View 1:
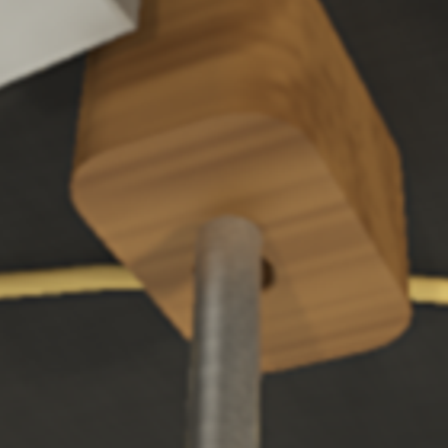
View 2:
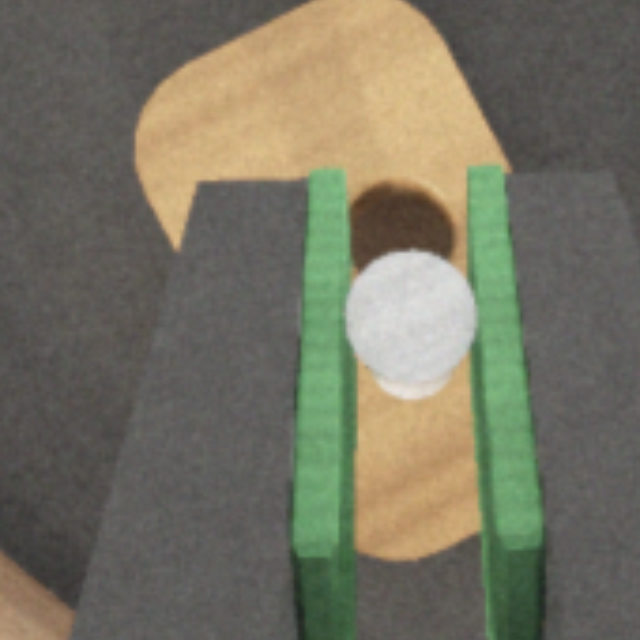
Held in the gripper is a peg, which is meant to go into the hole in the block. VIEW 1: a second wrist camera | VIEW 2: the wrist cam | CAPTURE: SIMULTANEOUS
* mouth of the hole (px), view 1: x=234, y=276
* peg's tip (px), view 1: x=228, y=237
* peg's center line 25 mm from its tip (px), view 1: x=223, y=422
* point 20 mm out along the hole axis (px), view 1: x=230, y=414
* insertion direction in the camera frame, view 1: [0.04, -0.80, 0.59]
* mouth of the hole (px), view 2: x=398, y=233
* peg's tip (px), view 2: x=412, y=355
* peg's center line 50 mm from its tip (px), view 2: x=411, y=319
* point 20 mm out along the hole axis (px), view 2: x=396, y=205
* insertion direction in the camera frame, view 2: [-0.08, 0.01, 1.00]
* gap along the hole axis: 3 mm
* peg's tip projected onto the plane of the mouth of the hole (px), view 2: x=412, y=356
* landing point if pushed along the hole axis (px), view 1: x=229, y=220

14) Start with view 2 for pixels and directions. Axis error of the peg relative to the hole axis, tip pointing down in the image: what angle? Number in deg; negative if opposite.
0.0

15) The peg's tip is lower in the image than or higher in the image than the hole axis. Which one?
lower

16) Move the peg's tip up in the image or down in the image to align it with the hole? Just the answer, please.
up
